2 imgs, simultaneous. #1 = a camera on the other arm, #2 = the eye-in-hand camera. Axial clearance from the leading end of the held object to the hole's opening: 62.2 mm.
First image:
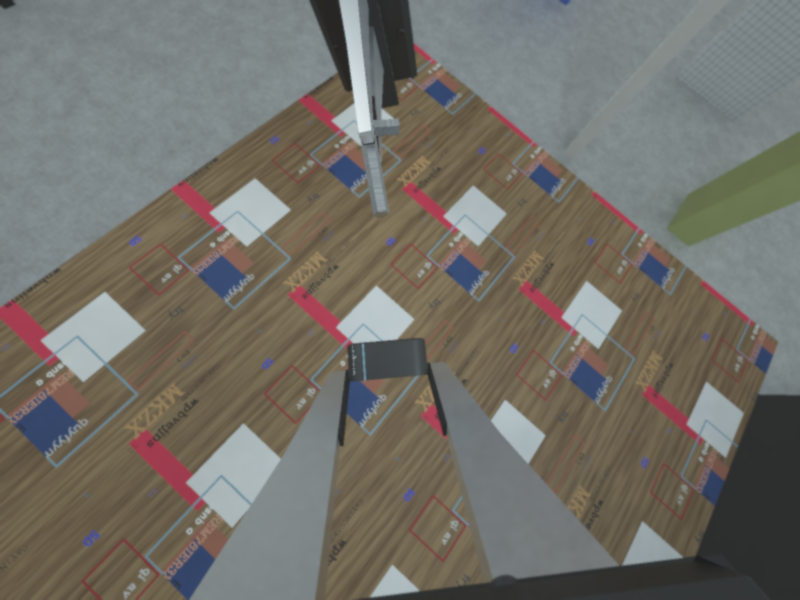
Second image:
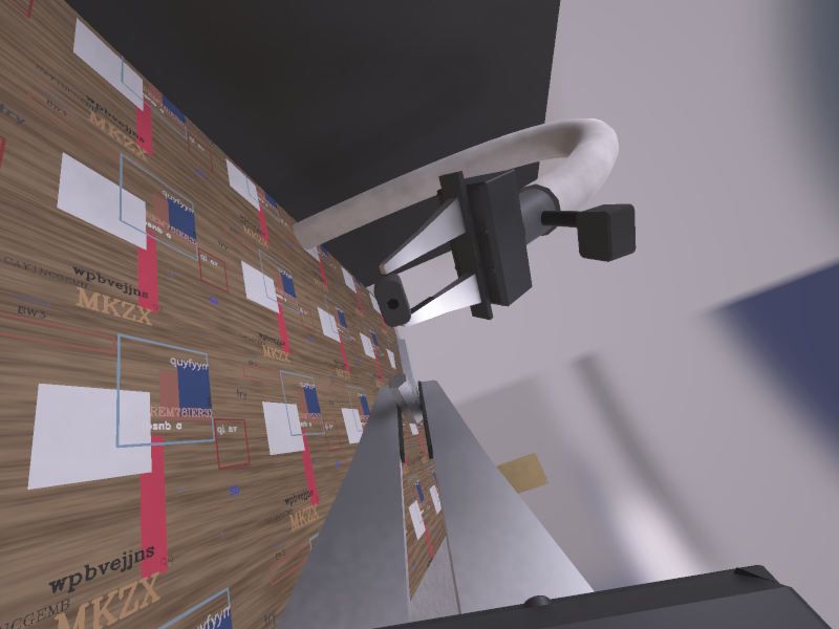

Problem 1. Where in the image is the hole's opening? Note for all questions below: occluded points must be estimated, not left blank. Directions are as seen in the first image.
[386, 342]

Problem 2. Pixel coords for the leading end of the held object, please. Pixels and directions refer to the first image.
[381, 214]

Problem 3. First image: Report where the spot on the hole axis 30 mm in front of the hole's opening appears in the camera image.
[381, 279]

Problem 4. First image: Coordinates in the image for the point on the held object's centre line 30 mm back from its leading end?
[372, 160]

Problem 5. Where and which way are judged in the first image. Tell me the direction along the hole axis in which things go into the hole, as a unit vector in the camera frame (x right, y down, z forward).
[0.09, 0.97, -0.21]

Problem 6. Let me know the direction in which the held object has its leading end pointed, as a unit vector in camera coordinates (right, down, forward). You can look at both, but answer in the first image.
[0.17, 0.97, -0.17]

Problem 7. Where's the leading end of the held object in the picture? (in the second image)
[399, 344]

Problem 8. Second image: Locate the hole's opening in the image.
[393, 304]

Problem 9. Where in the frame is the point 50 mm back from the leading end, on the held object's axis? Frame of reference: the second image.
[413, 413]

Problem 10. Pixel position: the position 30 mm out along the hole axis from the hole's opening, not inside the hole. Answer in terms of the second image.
[394, 322]

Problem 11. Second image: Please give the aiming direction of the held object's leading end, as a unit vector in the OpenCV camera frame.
[-0.16, -0.47, 0.87]

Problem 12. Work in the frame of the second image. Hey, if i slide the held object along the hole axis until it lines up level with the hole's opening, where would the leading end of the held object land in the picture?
[395, 300]

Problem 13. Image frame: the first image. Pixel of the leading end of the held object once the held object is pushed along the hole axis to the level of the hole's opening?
[391, 341]

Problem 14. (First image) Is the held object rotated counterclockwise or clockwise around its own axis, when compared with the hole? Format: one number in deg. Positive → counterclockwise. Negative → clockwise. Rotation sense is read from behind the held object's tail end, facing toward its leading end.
+4

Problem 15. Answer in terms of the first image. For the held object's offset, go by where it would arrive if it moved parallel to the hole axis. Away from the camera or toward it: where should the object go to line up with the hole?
Away from it

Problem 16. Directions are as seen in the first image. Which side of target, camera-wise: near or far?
Near.

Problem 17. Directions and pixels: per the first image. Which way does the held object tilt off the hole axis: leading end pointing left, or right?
right

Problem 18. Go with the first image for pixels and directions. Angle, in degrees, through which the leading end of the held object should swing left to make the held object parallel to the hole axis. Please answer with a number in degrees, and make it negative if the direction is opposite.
+5

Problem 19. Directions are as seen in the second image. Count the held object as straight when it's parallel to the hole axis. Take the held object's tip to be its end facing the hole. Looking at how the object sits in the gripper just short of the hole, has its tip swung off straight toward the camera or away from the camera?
Its tip has swung 4° toward the camera.

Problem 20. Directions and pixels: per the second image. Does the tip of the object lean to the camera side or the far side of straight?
It leans to the camera side, by 4°.
